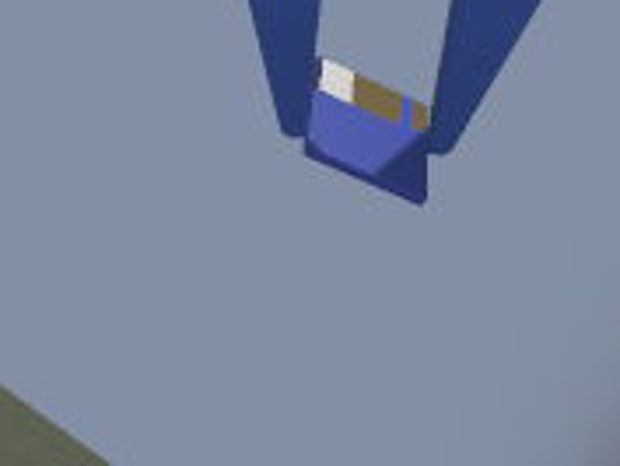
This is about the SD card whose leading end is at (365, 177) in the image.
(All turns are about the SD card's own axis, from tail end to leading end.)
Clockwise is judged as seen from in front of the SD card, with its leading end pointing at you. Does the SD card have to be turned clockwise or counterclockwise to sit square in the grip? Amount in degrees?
counterclockwise, 19°
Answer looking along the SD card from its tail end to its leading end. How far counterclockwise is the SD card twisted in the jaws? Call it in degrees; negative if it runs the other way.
19
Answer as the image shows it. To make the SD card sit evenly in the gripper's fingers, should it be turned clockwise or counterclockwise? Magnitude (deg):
counterclockwise, 19°
